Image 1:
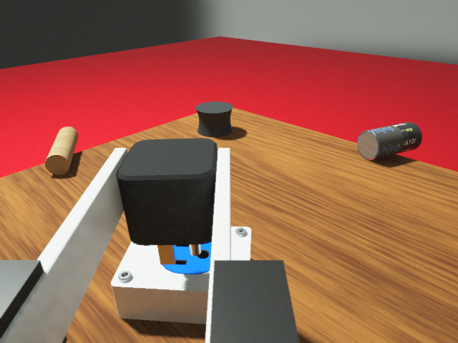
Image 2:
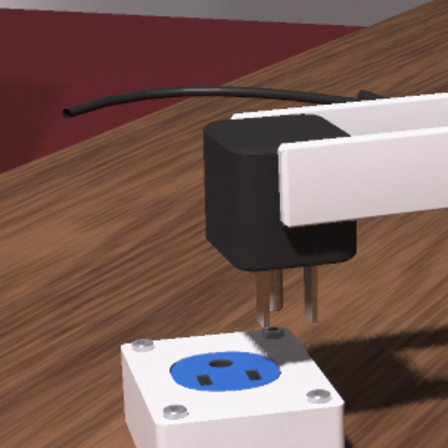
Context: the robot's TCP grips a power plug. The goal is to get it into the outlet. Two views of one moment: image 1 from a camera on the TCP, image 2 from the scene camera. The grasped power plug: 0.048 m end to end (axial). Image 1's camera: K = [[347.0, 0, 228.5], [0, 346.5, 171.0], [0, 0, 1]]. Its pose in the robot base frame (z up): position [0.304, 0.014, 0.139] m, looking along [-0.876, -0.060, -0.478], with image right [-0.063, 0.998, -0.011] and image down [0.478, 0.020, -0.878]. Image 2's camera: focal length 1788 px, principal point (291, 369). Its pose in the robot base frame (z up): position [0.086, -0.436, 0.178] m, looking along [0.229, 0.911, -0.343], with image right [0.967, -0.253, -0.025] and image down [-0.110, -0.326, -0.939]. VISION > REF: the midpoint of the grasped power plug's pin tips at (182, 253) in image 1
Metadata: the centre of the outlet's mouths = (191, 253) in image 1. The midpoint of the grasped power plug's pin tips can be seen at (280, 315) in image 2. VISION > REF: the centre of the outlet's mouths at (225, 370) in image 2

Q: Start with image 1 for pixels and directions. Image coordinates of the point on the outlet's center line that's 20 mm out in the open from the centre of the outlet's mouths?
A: (188, 220)
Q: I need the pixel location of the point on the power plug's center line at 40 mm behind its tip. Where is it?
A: (172, 174)
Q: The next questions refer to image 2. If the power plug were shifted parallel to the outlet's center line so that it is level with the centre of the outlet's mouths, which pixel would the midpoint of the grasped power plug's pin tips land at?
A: (282, 365)
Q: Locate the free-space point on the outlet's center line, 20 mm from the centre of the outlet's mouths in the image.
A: (222, 296)
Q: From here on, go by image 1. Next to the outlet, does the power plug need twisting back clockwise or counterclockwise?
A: clockwise
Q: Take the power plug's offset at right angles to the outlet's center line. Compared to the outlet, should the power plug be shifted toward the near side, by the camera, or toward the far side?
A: Toward the far side, 14 mm.
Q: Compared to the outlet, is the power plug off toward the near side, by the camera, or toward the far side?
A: Toward the near side, 14 mm.
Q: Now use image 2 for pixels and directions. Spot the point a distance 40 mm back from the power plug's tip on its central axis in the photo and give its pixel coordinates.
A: (279, 163)
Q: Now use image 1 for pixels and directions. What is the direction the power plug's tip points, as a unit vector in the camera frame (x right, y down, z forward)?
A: [0.03, 0.87, 0.49]
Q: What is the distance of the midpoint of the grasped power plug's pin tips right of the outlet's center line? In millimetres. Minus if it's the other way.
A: -4
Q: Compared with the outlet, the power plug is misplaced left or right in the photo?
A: Left
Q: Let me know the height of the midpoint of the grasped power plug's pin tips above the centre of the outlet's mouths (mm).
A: 13 mm
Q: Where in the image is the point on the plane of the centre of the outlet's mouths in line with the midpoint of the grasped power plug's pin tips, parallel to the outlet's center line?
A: (184, 275)
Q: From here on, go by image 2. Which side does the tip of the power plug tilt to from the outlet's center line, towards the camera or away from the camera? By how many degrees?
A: Away, 1°
